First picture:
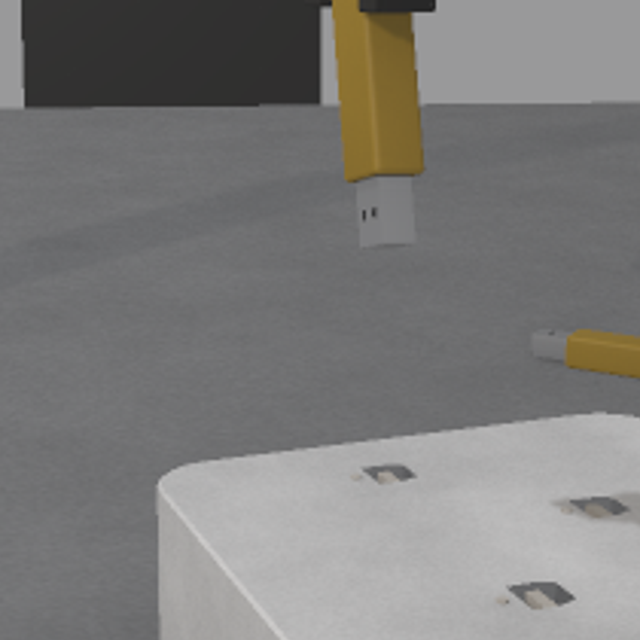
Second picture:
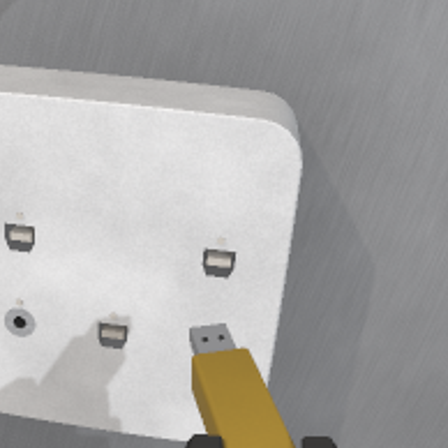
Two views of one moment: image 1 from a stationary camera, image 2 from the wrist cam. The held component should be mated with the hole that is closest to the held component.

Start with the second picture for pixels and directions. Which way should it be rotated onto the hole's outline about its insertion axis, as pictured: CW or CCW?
CW
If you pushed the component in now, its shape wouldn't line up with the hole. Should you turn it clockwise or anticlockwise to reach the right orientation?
Turn it clockwise.
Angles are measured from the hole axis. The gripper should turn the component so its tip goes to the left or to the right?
So the tip goes to the right.
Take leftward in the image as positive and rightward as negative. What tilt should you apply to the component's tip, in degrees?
-17°
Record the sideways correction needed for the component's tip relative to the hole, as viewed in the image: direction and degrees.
Right, 17°
